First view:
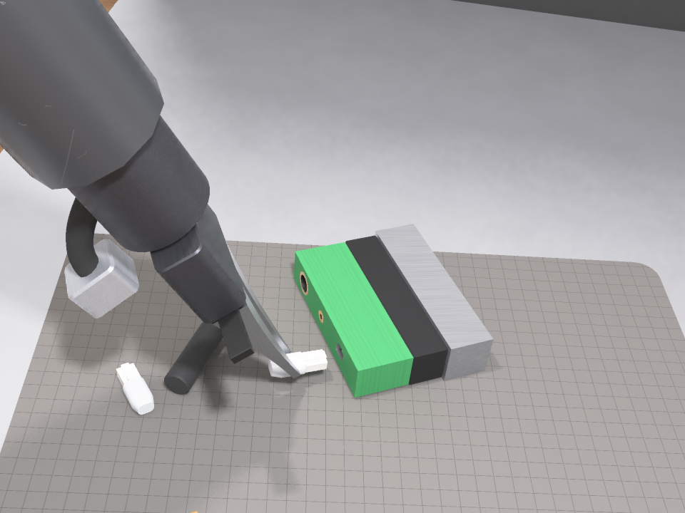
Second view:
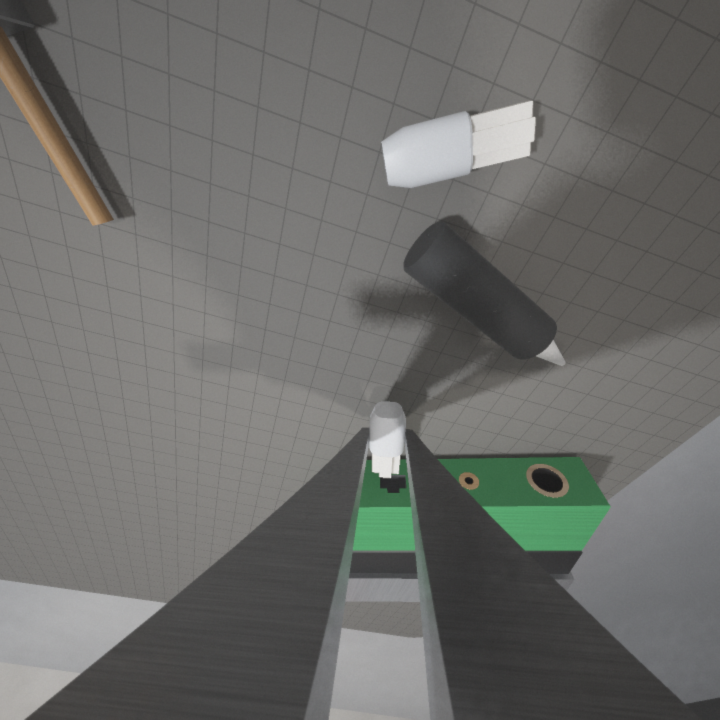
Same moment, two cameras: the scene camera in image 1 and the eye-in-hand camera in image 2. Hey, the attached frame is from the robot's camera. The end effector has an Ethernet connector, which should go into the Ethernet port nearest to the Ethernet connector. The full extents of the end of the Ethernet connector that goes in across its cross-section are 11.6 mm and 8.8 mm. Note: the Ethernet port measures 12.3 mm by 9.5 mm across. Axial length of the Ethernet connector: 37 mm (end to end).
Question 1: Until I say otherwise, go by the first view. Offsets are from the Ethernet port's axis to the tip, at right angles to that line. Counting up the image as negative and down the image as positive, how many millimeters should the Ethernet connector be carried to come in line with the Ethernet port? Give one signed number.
-2.1 mm

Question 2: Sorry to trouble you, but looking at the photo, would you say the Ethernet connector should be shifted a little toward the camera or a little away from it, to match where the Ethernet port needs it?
away

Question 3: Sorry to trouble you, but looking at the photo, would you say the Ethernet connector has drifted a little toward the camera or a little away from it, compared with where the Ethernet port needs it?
toward

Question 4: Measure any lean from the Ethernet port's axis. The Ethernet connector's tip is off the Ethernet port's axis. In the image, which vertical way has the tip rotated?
Down
